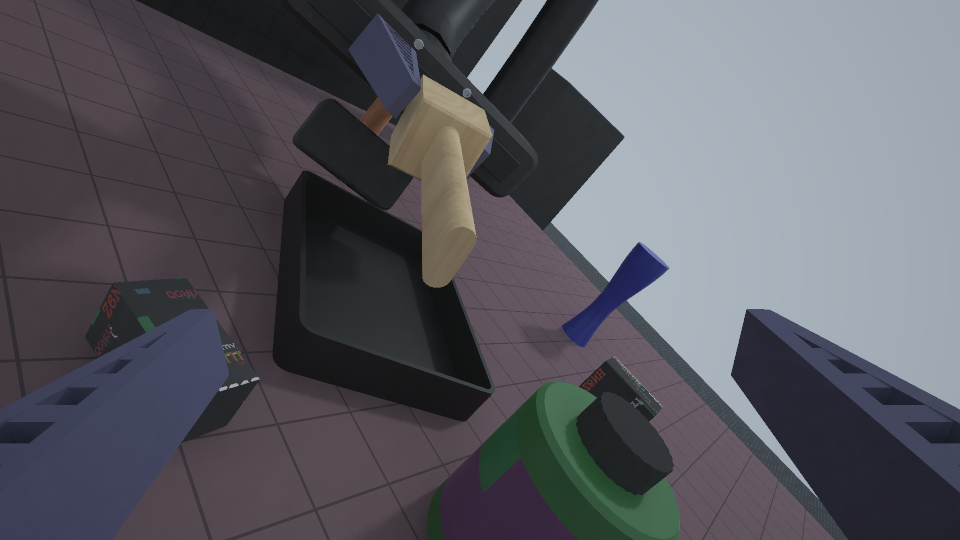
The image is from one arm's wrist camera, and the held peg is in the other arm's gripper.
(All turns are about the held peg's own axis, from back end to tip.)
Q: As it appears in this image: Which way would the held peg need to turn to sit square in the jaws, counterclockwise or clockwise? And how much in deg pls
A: Clockwise, 14.8°

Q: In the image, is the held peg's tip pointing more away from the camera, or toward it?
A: Toward
